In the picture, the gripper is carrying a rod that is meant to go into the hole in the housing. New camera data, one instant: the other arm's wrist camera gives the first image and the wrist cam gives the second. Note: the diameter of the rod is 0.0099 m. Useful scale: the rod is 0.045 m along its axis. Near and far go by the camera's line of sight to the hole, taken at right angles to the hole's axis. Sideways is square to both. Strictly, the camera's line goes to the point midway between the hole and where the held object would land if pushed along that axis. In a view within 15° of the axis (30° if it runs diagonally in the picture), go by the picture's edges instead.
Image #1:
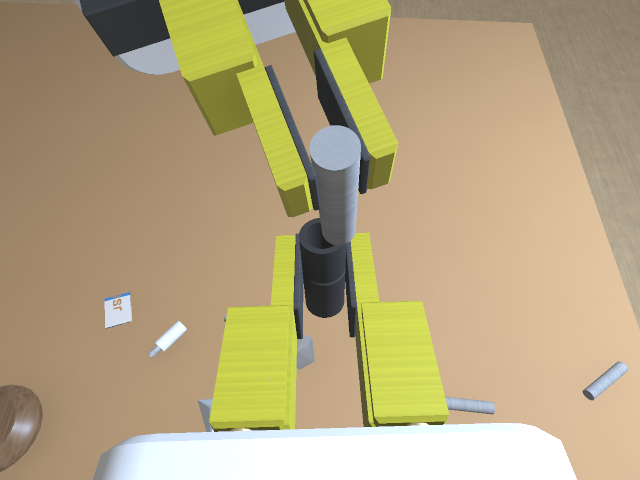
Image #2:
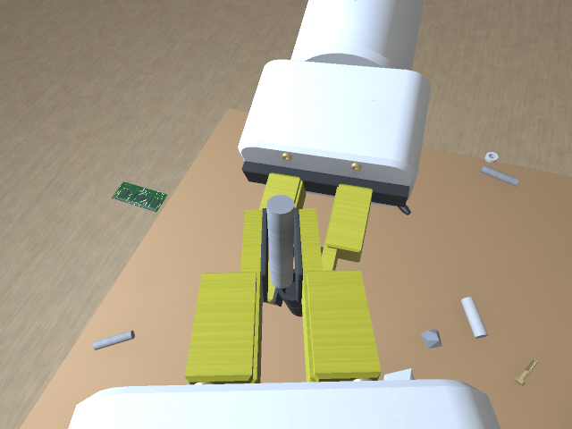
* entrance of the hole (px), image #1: [322, 235]
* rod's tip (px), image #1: [338, 229]
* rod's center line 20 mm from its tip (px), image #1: [337, 201]
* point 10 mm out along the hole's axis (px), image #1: [321, 212]
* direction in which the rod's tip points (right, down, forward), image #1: [0.06, 0.32, 0.94]
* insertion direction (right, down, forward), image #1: [0.03, 0.64, 0.77]
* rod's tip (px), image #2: [281, 279]
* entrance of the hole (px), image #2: [292, 284]
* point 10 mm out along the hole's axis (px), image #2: [289, 278]
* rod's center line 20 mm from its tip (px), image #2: [281, 249]
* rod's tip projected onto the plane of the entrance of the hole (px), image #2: [282, 280]
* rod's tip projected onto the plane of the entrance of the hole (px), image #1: [338, 236]
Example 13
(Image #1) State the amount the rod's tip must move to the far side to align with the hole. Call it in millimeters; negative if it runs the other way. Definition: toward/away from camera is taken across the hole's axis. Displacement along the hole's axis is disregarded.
+0.5
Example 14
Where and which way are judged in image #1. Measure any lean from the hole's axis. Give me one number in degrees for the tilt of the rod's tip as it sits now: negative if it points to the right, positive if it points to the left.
-1.7°
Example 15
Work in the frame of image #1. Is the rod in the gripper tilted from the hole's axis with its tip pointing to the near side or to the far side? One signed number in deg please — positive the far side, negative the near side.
+20.7
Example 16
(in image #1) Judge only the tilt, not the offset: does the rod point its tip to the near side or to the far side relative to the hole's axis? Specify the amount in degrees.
20.7° to the far side
